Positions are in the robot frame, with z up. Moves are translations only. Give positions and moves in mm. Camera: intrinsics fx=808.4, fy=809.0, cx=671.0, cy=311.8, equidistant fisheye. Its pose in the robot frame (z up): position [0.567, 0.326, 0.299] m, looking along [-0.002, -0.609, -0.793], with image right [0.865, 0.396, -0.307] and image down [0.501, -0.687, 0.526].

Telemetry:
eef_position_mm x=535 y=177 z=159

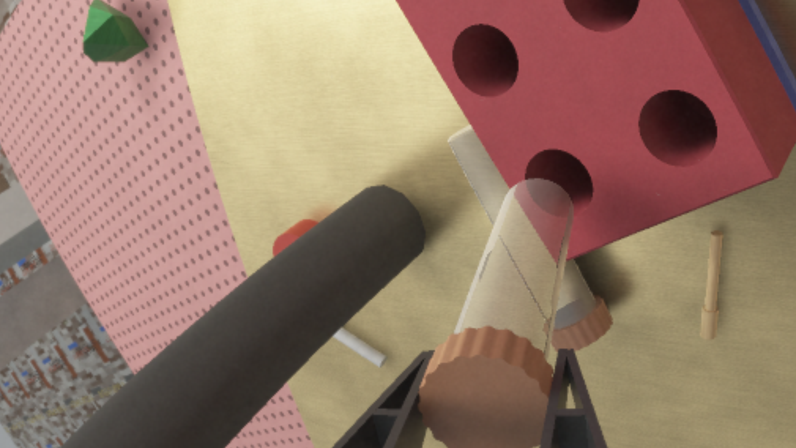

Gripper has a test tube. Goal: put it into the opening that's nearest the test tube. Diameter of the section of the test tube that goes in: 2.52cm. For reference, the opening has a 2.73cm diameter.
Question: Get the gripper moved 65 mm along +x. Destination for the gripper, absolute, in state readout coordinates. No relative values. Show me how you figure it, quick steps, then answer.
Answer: Now at x=535 y=177 z=159
Move by x=65 y=0 z=0
x: 535 + 65 = 600
y: 177 + 0 = 177
z: 159 + 0 = 159
Answer: x=600 y=177 z=159
